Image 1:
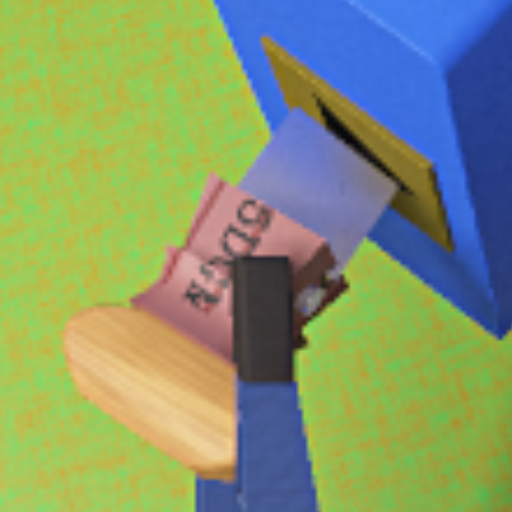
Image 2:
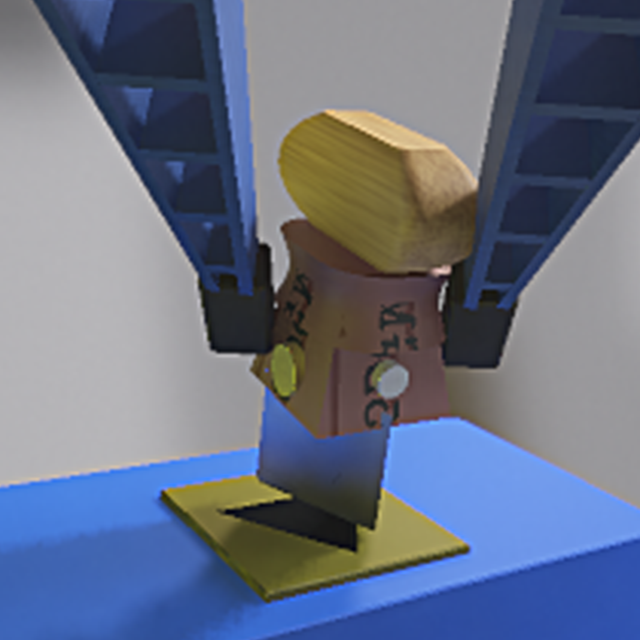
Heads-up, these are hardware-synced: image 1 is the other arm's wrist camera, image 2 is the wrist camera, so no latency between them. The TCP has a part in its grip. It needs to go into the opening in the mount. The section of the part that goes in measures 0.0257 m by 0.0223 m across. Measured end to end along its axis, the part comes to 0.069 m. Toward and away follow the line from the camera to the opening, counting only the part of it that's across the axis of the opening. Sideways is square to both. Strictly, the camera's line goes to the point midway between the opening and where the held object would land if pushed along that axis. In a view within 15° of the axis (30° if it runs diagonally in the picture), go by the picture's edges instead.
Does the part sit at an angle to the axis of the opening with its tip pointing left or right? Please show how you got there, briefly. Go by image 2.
Tip at (335, 490)
50 mm back along its center line: (369, 235)
If it were straight, that would be at (352, 224)
The difference has a component of 16.7 px right
At about 5.76 px/mm, that's 16.7 / 5.76 = 2.9 mm
Its rear end leans asin(2.9 / 50) = 3° that way, so its tip points left
Final answer: left

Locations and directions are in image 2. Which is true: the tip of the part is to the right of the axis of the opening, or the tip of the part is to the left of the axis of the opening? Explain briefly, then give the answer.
Tip at (335, 490), opening at (309, 515)
Gap along the axis ≈ 3.8 mm
Pushed straight in, it lands at (333, 509)
Its miss has a component of 24.0 px right
Scale that way ≈ 5.41 px/mm
Offset = 24.0 / 5.41 = 4.4 mm
Final answer: right

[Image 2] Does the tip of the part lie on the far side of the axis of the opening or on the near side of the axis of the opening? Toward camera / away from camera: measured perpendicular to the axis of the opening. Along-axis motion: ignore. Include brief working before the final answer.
Image 2: tip at (335, 490), opening at (309, 515)
Image 1: tip at (337, 150), opening at (356, 150)
Let g be the gap along the axis, d the offset away from image 2's camera, and s the offset to the right in image 2
s ≈ 4.4 mm
In image 2 it looks 4.7 mm out along the axis: 0.91 g + 0.41 d - 0.01 s = 4.7
In image 1 it looks -2.7 mm across the axis (right is positive): -0.99 d + 0.11 s = -2.7
Solving: g = 3.8 mm, d = 3.2 mm
Final answer: far side

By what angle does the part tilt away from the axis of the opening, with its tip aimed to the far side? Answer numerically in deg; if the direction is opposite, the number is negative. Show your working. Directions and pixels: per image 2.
If it were straight, the part would be seen about 67° from end-on
It's seen about 59° from end-on
Its rear end leans 67 - 59 = 8° to the near side, so its tip points to the far side
Final answer: 8
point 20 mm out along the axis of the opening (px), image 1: (289, 220)
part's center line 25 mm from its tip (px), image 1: (267, 251)
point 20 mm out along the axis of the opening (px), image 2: (315, 411)
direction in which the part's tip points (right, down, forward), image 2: [-0.13, 0.93, 0.33]
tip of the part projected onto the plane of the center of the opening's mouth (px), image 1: (350, 137)
